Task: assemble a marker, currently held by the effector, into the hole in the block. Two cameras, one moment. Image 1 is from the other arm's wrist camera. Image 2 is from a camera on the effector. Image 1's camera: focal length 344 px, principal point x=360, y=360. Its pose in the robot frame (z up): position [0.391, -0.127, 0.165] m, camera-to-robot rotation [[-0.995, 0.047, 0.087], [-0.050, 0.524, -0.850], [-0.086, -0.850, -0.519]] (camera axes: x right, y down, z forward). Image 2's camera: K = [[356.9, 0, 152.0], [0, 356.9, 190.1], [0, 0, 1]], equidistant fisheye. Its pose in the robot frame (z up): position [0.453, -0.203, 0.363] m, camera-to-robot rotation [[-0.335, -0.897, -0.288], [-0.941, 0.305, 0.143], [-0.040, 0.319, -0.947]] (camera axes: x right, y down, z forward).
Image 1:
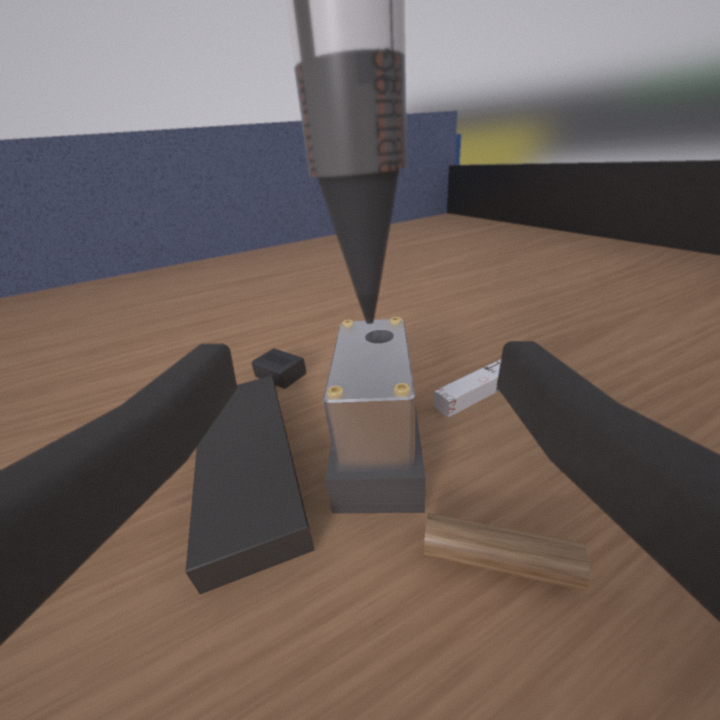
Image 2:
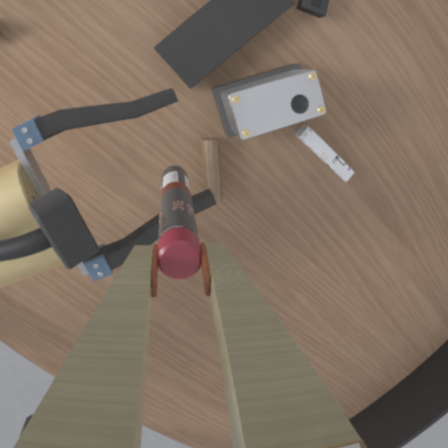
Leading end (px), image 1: x=369, y=322
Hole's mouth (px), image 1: x=379, y=336
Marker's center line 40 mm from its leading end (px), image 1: x=348, y=51
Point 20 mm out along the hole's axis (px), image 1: x=377, y=303
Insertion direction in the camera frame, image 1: [0.09, 0.85, 0.52]
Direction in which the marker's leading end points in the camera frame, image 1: [0.09, 0.85, 0.52]
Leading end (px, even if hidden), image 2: x=173, y=166
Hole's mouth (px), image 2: x=299, y=104
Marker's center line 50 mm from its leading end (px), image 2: x=175, y=190
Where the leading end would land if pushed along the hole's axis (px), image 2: x=172, y=147
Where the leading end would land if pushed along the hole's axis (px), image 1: x=385, y=520
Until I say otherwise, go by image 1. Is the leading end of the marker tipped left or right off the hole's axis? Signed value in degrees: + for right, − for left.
0.0
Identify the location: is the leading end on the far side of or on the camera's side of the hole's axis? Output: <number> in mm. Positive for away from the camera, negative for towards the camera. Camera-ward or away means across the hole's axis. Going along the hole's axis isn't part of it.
-114.7
